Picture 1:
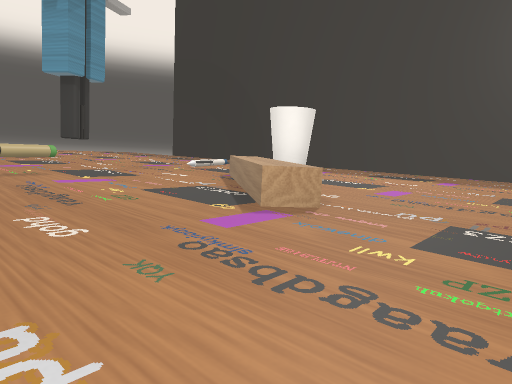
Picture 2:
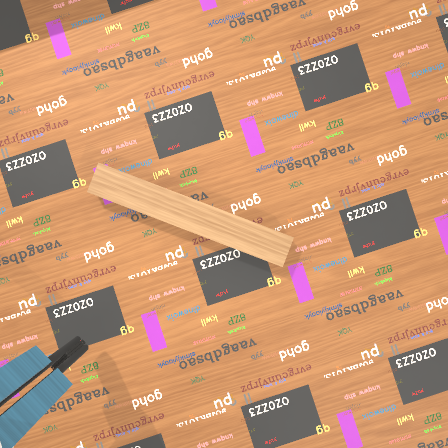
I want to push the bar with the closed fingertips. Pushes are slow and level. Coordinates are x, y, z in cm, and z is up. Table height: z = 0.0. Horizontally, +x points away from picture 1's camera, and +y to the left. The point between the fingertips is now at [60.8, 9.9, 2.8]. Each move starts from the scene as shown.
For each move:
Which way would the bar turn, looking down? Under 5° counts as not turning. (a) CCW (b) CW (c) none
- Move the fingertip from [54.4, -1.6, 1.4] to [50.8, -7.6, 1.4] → a
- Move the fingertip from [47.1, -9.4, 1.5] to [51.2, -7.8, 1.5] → c
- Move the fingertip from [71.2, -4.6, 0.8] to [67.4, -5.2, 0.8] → c
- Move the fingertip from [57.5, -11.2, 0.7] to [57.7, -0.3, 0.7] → b
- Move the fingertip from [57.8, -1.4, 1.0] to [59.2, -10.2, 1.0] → b
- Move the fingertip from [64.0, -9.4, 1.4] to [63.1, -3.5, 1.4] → a
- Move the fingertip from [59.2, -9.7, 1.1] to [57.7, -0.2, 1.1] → a
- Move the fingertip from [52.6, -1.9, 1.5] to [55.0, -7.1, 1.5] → a
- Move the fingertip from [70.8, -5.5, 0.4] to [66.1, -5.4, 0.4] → c
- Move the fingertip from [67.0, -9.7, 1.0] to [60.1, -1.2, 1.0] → a
